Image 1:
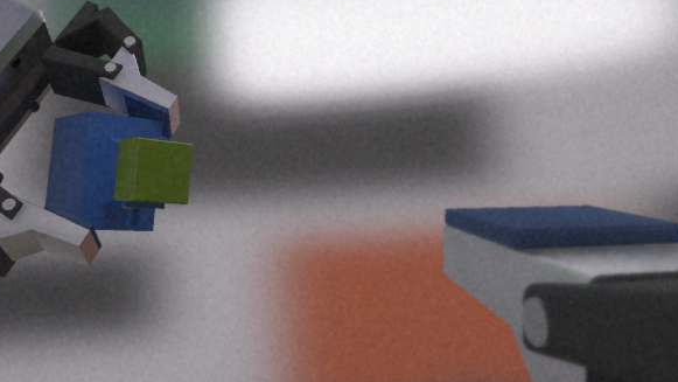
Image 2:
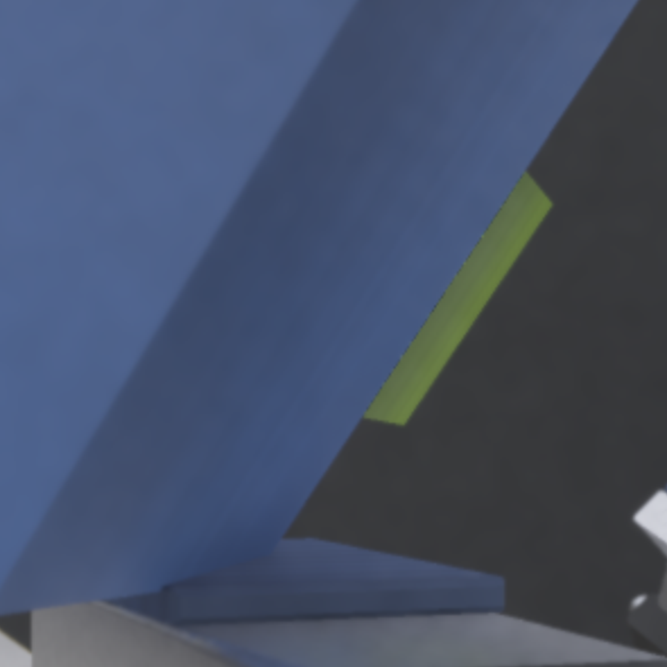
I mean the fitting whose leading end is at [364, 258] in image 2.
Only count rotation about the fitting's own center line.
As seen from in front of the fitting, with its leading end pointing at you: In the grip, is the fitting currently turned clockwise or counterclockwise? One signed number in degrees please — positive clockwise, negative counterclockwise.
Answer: -31
